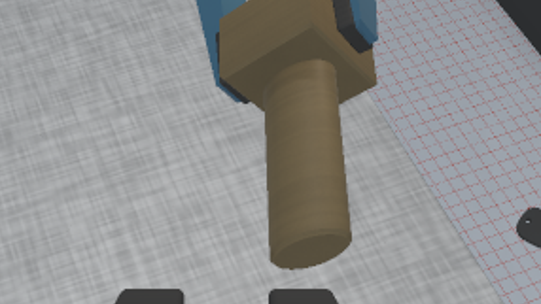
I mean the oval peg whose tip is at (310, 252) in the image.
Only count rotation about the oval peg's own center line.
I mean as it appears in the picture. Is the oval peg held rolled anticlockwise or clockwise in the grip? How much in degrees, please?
Anticlockwise, 7 deg
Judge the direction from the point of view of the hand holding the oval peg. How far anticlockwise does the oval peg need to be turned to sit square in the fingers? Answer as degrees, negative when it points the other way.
7
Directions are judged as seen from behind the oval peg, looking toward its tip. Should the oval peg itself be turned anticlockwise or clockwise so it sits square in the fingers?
Anticlockwise
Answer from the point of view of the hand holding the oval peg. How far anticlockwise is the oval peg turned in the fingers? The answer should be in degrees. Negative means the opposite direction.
-7
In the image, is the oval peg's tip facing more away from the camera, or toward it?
Toward
